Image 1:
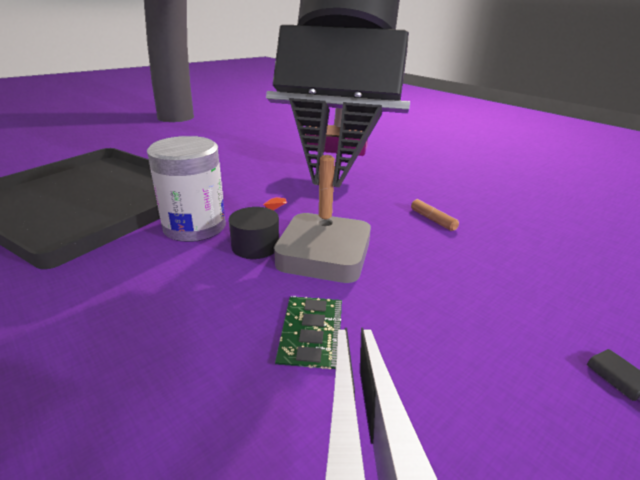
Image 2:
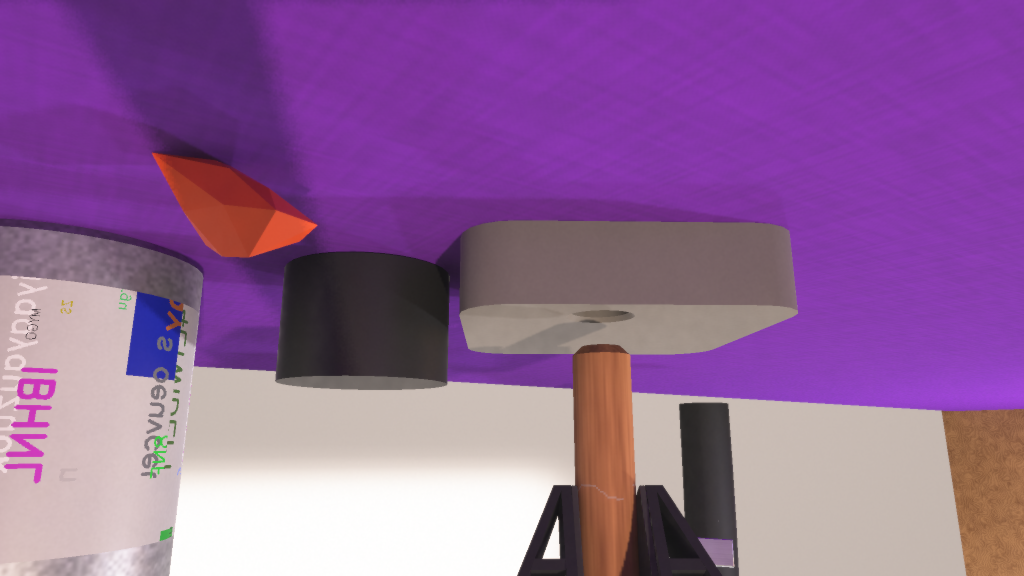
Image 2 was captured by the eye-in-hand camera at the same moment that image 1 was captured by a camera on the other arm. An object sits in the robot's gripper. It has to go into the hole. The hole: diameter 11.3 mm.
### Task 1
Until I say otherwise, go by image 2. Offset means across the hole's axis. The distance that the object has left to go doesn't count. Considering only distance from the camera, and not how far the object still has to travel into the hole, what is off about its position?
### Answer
It is too far from the camera
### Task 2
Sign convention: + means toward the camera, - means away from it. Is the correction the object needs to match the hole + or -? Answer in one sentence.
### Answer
The correction is +.
